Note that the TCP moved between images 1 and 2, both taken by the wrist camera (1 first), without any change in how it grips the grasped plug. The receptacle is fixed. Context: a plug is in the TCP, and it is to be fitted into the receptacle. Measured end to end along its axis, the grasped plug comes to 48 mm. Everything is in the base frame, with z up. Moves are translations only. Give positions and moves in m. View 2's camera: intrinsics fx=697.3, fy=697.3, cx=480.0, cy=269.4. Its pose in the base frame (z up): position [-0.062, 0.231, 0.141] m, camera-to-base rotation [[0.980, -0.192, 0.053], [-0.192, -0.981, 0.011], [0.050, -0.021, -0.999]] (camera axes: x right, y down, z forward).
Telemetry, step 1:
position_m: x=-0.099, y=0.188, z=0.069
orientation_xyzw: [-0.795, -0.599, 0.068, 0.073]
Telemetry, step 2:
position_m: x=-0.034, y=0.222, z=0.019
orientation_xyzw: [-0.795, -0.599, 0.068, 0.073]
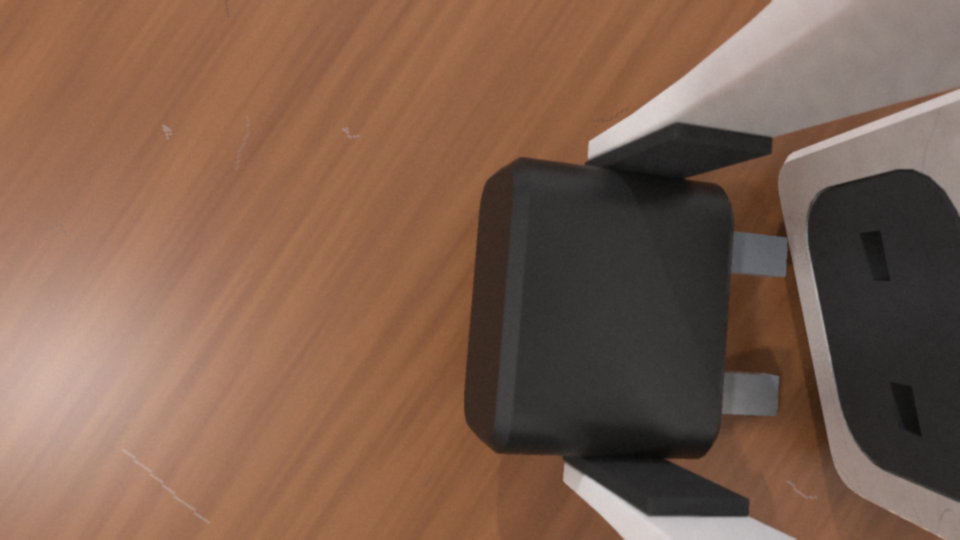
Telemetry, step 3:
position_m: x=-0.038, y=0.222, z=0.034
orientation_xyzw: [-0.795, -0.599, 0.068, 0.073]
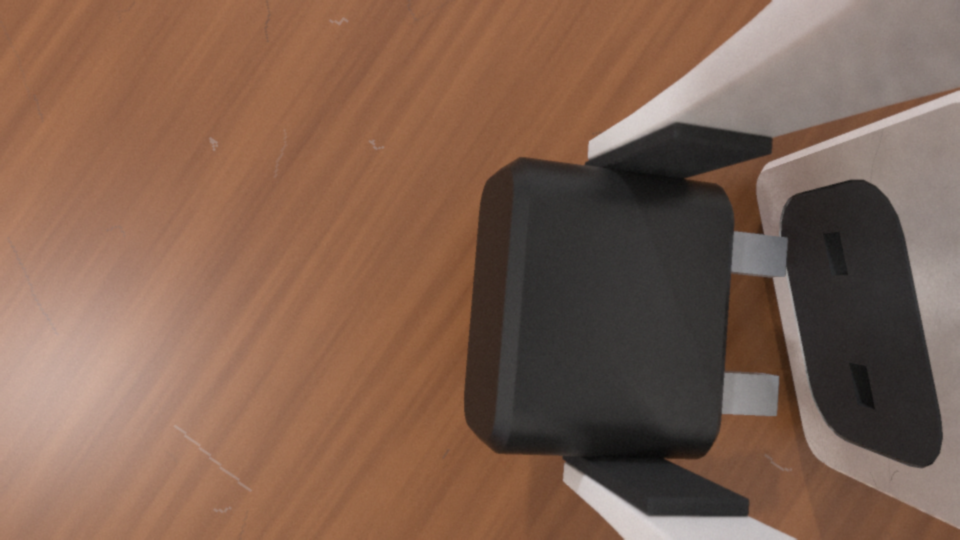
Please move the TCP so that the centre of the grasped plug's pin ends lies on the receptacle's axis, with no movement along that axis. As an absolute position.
x=-0.038, y=0.220, z=0.033
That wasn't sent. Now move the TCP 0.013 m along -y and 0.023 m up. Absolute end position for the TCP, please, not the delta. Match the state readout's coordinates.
x=-0.038, y=0.209, z=0.057
